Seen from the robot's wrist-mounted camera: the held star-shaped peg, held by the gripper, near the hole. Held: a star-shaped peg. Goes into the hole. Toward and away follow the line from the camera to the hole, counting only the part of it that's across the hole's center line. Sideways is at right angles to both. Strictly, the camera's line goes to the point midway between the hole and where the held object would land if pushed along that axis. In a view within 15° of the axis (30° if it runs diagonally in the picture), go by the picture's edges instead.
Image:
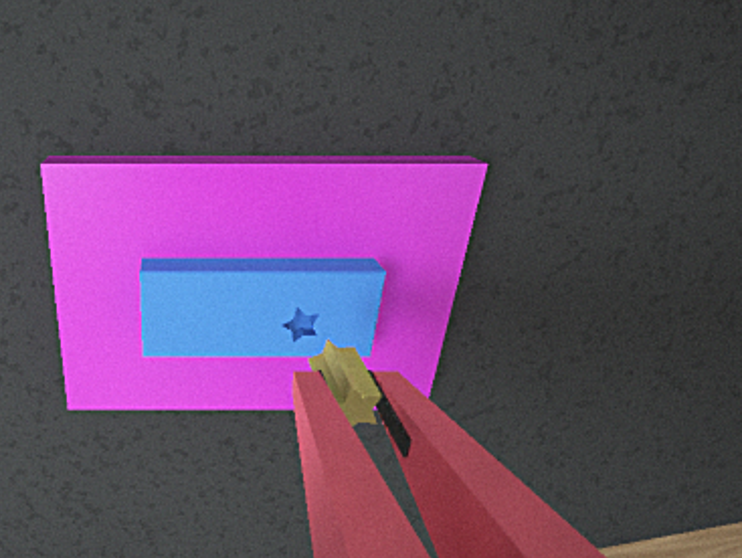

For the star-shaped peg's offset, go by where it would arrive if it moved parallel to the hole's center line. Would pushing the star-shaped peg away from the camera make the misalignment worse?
No

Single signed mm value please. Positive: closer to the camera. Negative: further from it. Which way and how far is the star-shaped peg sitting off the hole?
8.9

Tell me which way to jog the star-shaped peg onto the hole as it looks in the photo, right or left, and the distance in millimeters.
Left, 4.4 millimeters

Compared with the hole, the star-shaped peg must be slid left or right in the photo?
Left
